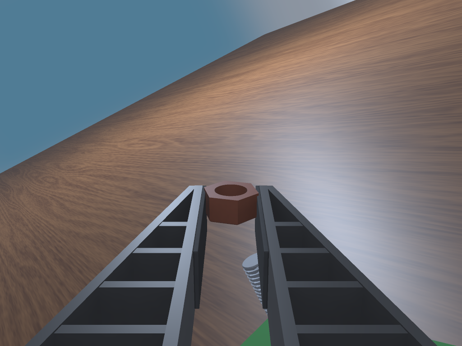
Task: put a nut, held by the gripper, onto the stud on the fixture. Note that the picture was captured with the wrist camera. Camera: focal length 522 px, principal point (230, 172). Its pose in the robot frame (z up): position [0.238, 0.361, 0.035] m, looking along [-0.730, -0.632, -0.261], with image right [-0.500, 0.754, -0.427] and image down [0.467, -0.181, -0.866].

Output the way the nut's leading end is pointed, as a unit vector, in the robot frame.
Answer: [0.20, -0.38, -0.90]
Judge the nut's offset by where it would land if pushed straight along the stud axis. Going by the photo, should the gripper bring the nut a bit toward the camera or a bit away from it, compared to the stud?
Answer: A bit away from the camera, 5.5 mm.
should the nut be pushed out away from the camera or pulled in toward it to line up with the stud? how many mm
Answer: pushed out away from the camera, 5.5 mm
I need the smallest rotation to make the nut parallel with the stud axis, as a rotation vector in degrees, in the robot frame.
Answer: [22, 12, 0]
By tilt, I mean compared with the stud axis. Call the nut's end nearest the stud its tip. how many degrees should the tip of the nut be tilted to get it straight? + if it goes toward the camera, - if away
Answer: +6.9°
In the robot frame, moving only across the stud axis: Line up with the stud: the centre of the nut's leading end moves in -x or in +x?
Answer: -x
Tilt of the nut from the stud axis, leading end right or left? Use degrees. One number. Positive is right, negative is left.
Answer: -24.5
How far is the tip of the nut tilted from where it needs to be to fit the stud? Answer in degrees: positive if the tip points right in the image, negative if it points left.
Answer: -24.5°
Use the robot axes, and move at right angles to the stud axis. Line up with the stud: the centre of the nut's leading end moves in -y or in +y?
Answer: -y
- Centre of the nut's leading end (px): (230, 214)
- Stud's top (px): (253, 259)
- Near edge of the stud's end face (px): (256, 264)
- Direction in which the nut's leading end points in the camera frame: [0.00, 0.95, 0.33]
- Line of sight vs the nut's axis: 66.4°
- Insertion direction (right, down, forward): [0.43, 0.87, 0.26]
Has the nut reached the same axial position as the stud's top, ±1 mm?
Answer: No
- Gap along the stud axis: 13.4 mm
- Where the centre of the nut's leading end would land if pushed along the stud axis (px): (259, 269)
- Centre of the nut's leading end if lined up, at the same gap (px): (226, 206)
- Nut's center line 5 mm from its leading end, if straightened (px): (219, 192)
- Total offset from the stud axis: 5.5 mm
